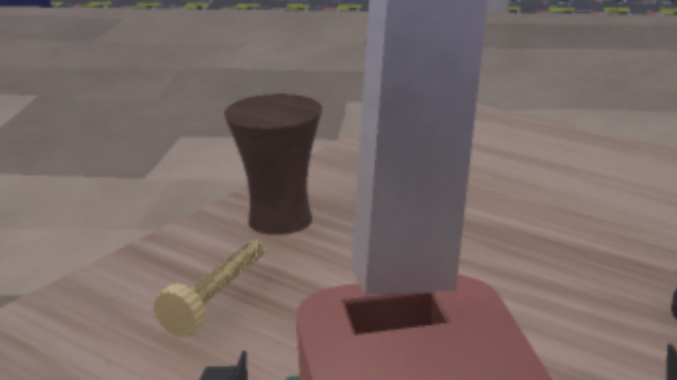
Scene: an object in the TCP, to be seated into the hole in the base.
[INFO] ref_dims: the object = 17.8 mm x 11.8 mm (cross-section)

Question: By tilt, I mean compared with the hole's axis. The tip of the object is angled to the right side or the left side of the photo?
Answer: It is angled to the left side.

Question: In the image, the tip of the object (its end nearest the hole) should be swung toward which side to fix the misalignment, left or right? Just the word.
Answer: right

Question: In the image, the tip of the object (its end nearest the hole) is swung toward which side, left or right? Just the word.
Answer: left

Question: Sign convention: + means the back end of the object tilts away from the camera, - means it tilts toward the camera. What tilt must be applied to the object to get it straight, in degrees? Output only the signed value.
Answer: -5

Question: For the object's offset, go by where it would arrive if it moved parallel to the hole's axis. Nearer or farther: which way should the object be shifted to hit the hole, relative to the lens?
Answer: Farther

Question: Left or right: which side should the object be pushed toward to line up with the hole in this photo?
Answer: left
